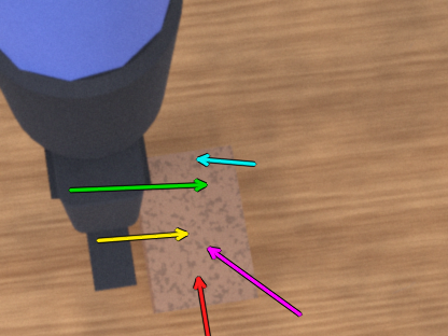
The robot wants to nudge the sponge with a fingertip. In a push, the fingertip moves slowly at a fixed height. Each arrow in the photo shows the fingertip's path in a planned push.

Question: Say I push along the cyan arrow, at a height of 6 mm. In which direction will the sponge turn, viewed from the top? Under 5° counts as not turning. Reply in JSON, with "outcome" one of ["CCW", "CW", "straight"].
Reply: {"outcome": "CCW"}
